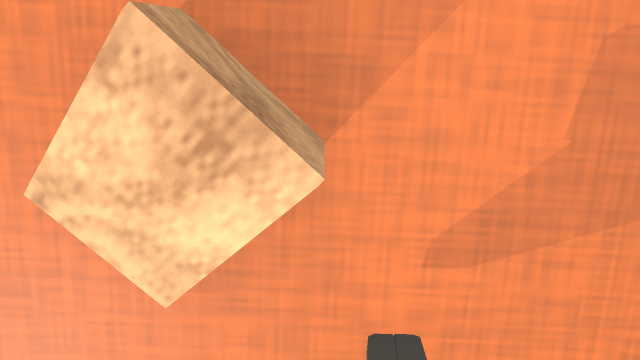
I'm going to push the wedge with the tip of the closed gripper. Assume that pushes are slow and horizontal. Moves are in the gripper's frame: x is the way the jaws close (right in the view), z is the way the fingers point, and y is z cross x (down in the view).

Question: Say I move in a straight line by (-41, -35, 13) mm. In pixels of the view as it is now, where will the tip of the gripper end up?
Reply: (219, 188)

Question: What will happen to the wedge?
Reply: It slides along with almost no turn.

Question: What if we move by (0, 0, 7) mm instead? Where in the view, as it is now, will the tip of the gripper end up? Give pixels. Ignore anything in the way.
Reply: (390, 319)
